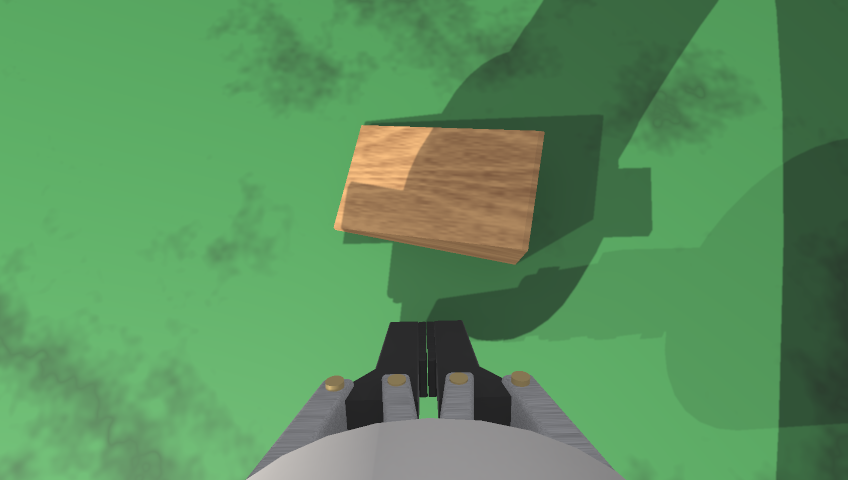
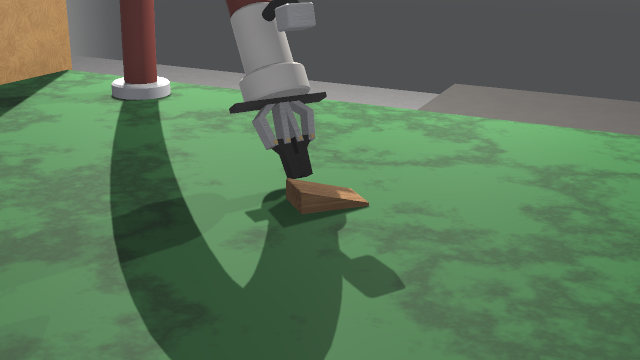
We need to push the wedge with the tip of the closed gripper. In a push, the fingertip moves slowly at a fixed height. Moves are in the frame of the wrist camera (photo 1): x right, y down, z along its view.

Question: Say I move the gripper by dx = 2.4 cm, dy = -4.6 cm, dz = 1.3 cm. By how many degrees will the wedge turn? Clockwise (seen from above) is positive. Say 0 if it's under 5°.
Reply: -19

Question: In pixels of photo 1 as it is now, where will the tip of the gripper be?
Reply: (491, 204)
